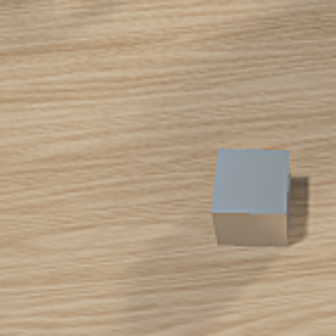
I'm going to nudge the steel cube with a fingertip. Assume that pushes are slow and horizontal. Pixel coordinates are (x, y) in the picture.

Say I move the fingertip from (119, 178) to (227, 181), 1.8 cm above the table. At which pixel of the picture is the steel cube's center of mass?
(253, 198)

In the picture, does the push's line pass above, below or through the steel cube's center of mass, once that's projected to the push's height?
Above it

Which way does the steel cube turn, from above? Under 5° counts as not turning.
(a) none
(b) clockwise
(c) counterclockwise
b
